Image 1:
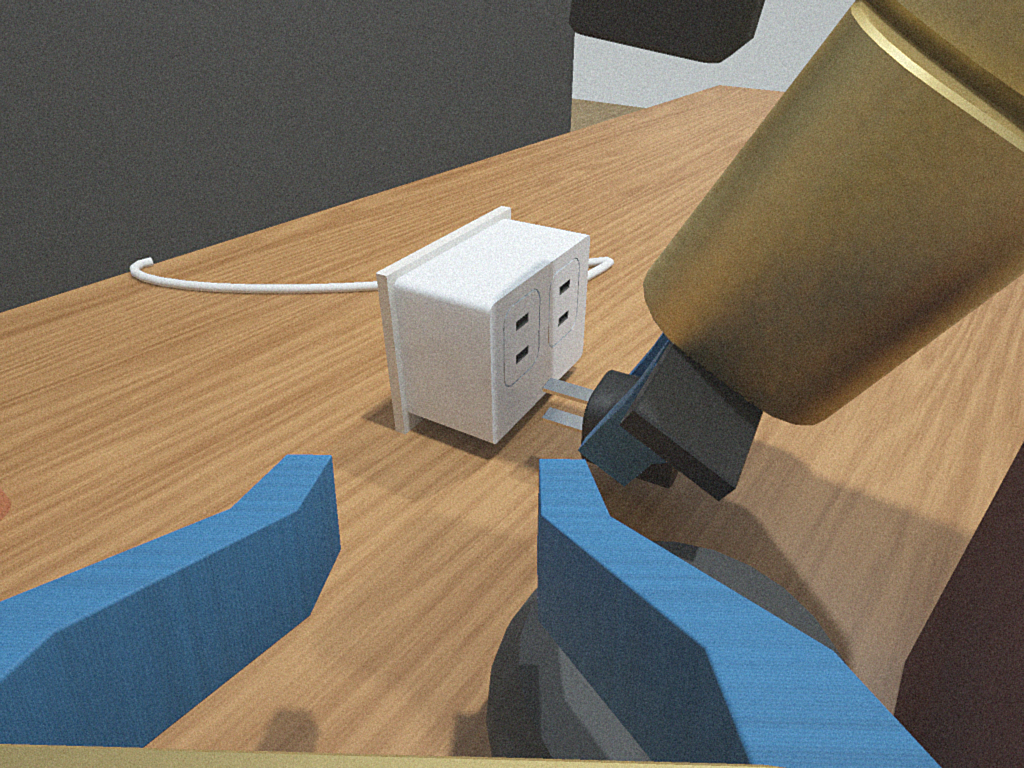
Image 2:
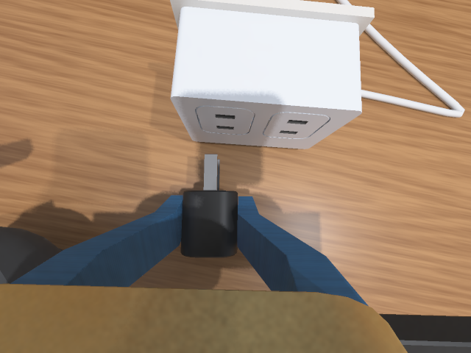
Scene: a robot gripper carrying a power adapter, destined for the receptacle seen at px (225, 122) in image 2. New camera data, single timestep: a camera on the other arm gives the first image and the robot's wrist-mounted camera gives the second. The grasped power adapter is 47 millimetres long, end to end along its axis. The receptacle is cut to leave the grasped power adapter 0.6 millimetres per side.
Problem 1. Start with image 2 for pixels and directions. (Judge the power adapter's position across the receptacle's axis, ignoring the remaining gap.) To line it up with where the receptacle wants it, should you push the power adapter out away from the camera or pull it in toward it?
Pull in

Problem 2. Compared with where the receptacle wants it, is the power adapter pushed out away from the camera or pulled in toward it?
Pushed out

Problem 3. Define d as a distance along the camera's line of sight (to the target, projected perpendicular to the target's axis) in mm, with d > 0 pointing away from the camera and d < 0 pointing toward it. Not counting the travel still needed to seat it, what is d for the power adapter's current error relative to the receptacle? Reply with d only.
17.5

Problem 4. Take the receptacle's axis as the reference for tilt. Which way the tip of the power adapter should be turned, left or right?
It should be turned to the right.

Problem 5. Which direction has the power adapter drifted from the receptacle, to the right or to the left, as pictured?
It has drifted to the left.

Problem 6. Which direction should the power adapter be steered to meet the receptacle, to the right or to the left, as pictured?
It should be steered to the right.

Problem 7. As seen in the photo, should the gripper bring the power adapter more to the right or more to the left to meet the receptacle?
It should bring it more to the right.
